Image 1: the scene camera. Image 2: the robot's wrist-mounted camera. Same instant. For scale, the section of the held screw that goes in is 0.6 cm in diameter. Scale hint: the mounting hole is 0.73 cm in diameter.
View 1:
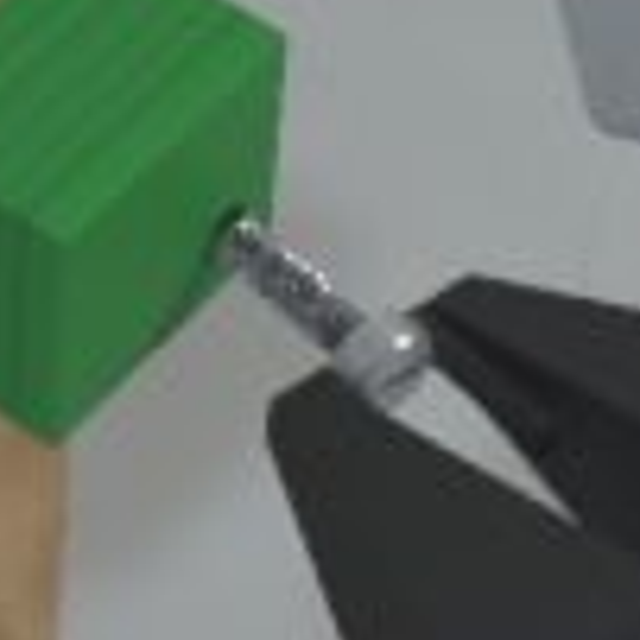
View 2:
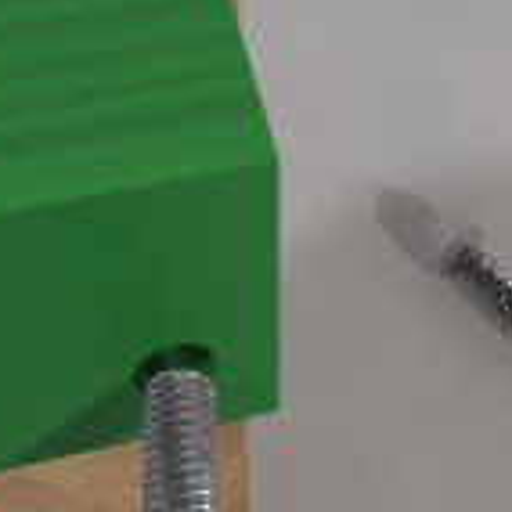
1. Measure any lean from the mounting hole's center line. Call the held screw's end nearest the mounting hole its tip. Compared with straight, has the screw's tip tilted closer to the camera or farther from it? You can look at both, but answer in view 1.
Farther from the camera.
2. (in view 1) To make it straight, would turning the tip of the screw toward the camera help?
Yes
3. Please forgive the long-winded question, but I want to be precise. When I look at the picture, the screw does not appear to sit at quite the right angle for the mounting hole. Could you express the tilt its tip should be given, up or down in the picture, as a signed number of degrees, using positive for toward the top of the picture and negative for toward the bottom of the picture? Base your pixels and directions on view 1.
-8°
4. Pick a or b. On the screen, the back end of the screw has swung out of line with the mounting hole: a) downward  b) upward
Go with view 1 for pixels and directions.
a
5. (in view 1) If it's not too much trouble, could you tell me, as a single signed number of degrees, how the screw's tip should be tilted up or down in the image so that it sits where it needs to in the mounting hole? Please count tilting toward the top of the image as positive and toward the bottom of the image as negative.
-8°
